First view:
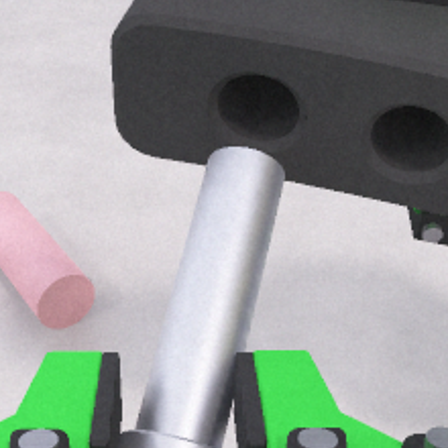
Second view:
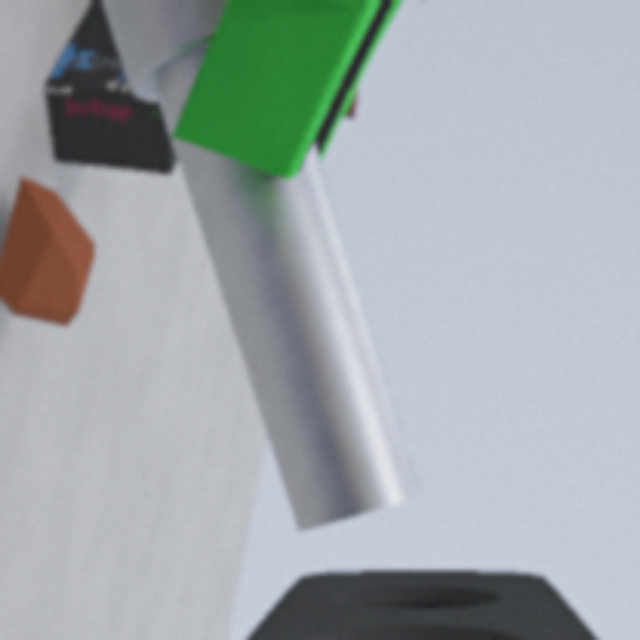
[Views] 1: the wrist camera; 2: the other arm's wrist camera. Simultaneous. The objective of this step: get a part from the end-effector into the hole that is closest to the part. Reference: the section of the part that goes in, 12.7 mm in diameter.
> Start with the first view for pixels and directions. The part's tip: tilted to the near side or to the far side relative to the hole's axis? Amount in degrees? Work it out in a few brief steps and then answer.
If it were straight, the part would be seen about 41° from end-on
It's seen about 58° from end-on
Its tail end leans 58 - 41 = 17° to the far side, so its tip points to the near side
So: 17° to the near side

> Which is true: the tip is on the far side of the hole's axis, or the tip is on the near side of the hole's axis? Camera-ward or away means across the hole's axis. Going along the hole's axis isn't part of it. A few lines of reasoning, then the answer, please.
The first view: tip at (246, 169), hole at (256, 113)
The second view: tip at (361, 511), hole at (416, 596)
Let g be the gap along the axis, d the offset away from the first view's camera, and s the offset to the right in the first view
s ≈ 1.2 mm
In the first view it looks 9.3 mm out along the axis: 0.6 g + 0.8 d - 0.01 s = 9.3
In the second view it looks 8.3 mm out along the axis: 0.99 g + 0.02 d - 0.13 s = 8.3
Solving: g = 8.4 mm, d = 5.3 mm
So: Far side

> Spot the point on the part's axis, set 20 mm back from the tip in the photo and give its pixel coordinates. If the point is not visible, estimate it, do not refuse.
(219, 277)

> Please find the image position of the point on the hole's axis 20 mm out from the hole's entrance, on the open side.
(231, 190)

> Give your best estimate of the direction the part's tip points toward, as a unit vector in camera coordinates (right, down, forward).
[0.24, -0.94, 0.23]

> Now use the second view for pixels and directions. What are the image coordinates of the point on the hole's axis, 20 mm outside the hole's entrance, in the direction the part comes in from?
(416, 393)

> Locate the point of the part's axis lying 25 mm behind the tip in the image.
(284, 270)

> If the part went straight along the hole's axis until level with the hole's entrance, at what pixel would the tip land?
(362, 597)

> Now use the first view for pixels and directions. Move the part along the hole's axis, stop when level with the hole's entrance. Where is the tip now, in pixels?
(256, 138)
